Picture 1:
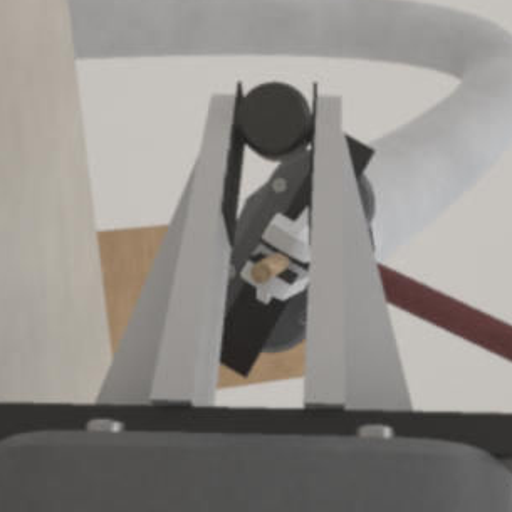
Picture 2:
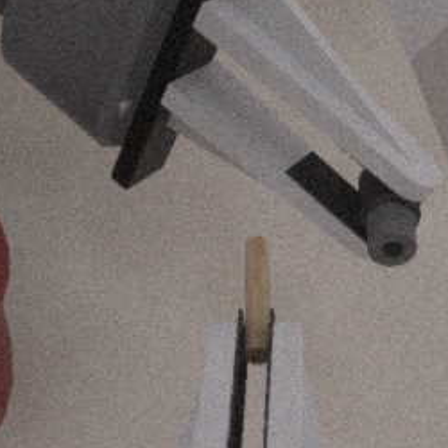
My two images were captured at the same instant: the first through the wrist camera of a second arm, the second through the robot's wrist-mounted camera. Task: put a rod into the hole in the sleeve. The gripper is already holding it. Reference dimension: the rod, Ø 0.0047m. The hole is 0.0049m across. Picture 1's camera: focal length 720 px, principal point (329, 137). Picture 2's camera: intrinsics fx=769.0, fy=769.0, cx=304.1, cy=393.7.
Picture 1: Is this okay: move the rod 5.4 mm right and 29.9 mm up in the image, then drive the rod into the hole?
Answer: Not yet. Tilt the rod's tail end 4 degrees left, pivoting on its tip. Then make that move, and guide it straight in.
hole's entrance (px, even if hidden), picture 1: (283, 133)
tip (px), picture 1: (260, 273)
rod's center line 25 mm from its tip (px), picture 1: (277, 262)
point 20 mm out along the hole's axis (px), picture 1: (289, 143)
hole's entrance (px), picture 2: (392, 250)
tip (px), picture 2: (256, 244)
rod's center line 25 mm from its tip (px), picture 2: (257, 337)
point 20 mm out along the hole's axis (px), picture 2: (397, 320)
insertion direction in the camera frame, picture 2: [0.01, -0.82, 0.57]
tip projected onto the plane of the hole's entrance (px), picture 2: (258, 216)
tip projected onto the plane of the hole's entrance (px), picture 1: (256, 276)
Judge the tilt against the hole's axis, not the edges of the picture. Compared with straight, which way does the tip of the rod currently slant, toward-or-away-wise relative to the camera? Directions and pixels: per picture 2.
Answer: Away from the camera
